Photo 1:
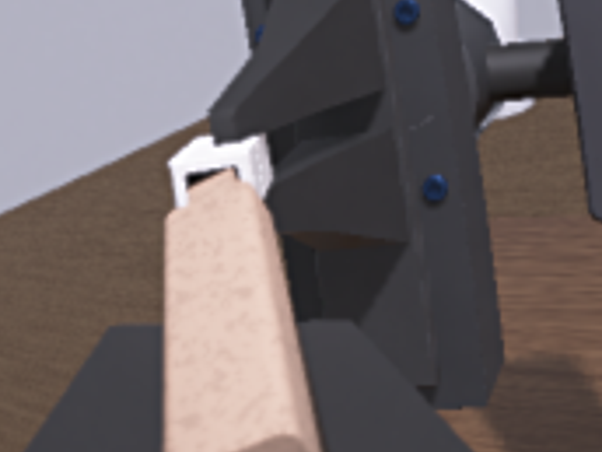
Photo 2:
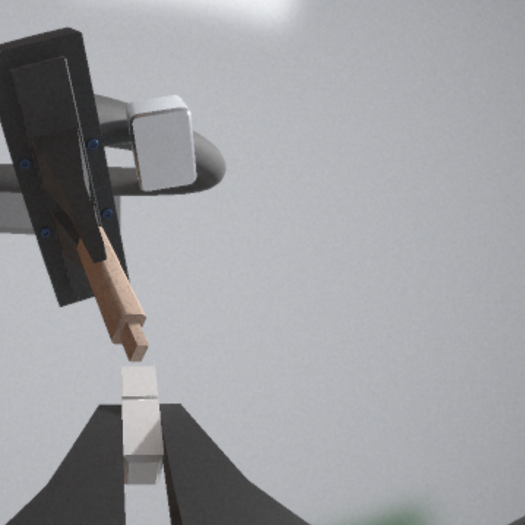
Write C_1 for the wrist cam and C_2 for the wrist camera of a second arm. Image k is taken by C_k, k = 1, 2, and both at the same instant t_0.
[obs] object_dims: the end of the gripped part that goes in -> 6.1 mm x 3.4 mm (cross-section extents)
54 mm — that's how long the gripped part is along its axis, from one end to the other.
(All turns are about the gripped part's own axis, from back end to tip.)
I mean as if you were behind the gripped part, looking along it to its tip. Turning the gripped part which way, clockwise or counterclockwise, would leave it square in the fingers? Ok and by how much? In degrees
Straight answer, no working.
clockwise, 28 degrees

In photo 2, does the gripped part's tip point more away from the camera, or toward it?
toward
